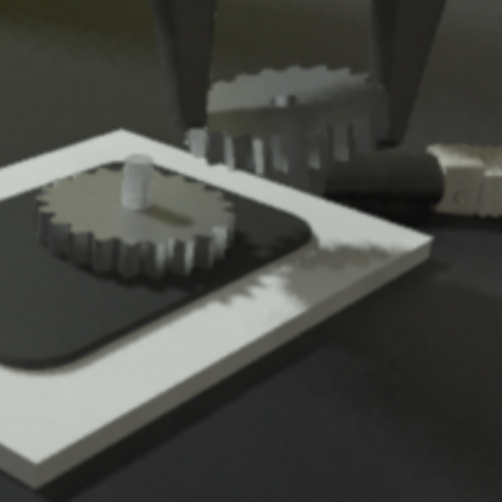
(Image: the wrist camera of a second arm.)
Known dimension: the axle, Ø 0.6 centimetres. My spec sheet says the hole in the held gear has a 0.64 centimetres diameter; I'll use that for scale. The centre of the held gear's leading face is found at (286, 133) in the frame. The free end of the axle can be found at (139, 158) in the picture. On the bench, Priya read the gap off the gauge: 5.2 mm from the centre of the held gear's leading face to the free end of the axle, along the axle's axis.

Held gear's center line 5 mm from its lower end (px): (285, 111)
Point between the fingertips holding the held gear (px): (287, 139)
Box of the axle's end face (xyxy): [125, 153, 153, 163]
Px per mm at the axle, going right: 4.7
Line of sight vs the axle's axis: 70°
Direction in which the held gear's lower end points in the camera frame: [0.14, 0.84, 0.52]
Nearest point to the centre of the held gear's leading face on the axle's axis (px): (141, 135)
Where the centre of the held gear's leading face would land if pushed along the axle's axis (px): (283, 156)
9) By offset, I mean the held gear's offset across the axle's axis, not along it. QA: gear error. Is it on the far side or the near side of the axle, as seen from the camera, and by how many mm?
Far side, 10.4 mm
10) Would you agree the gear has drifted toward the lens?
No
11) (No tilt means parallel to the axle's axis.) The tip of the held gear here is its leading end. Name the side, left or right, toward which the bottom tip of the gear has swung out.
right
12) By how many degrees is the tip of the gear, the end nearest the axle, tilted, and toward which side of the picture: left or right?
11° to the right
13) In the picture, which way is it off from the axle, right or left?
right
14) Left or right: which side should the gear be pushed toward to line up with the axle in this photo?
left
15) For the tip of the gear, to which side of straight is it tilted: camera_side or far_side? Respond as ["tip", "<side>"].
["tip", "far_side"]
